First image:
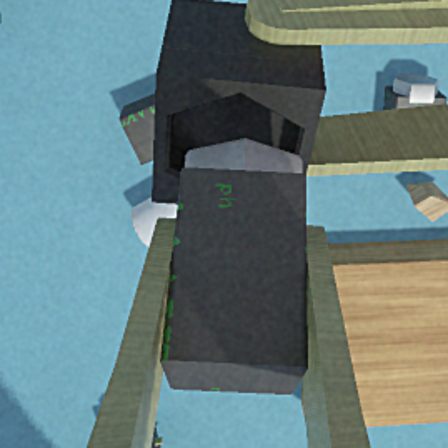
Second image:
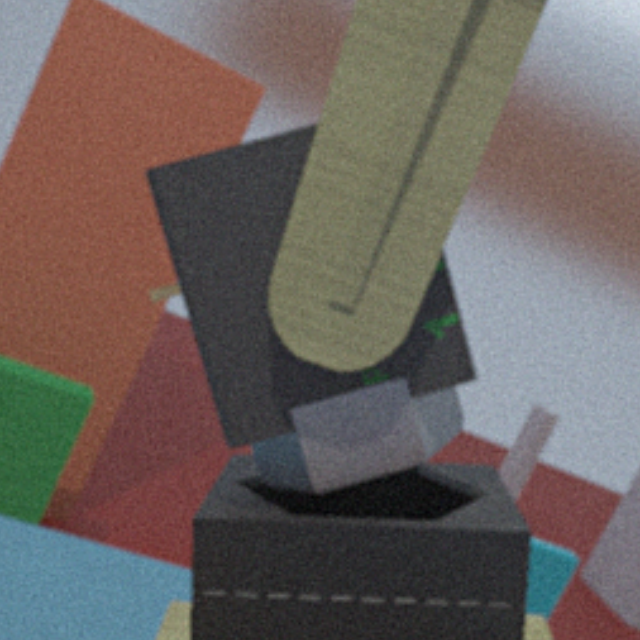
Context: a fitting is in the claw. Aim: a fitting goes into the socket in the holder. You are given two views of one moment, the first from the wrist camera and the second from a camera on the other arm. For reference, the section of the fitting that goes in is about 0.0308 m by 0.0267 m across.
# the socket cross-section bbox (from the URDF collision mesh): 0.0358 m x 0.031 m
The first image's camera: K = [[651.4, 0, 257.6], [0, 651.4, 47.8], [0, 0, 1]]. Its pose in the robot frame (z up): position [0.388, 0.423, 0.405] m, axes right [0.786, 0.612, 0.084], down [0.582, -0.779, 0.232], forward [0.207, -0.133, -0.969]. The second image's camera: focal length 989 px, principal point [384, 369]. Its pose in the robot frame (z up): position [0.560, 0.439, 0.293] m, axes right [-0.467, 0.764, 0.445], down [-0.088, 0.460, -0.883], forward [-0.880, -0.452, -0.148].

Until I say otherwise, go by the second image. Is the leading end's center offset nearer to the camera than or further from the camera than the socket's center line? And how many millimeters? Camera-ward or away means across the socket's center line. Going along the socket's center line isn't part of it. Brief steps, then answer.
The second image: leading end at [365, 457], socket at [363, 487]
The first image: leading end at [243, 166], socket at [232, 150]
Let g be the gap along the axis, d the offset away from the second image's camera, and s the offset to the right in the second image
s ≈ 0.1 mm
In the second image it looks 4.3 mm out along the axis: 0.97 g + 0.24 d = 4.3
In the first image it looks 2.8 mm across the axis (right is positive): -1.0 d + 0.07 s = 2.8
Solving: g = 5.1 mm, d = -2.8 mm
Final answer: Nearer, 2.8 mm
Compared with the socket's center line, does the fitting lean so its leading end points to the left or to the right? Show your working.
Leading end at [365, 457]
30 mm back along its center line: [309, 257]
If it were straight, that would be at [375, 250]
The difference has a component of 65.5 px to the left
At about 7.09 px/mm, that's 65.5 / 7.09 = 9.2 mm
Its back end leans asin(9.2 / 30) = 18° that way, so its leading end points to the right
Final answer: Right
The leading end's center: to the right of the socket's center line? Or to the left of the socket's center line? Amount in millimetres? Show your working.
Leading end at [365, 457], socket at [363, 487]
Gap along the axis ≈ 5.2 mm
Pushed straight in, it lands at [364, 492]
Its miss has a component of 0.8 px to the right
Scale that way ≈ 6.79 px/mm
Offset = 0.8 / 6.79 = 0.1 mm
Final answer: Right, 0.1 mm
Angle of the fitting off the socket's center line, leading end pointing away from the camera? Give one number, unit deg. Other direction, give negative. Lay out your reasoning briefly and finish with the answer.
If it were straight, the fitting would be seen about 78° from end-on
It's seen about 78° from end-on
Its back end leans 78 - 78 = 0°
Final answer: 0
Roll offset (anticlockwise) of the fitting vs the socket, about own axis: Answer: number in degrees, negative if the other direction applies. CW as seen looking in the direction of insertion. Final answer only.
4
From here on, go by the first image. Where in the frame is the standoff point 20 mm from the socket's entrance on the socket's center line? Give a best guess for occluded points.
[229, 215]
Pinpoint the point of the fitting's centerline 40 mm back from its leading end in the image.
[234, 346]
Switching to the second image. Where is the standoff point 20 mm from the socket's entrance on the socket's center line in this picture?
[369, 354]
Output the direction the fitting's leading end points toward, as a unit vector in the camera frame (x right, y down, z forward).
[0.26, 0.96, 0.14]
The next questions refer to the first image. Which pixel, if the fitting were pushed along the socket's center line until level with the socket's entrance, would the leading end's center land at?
[244, 151]
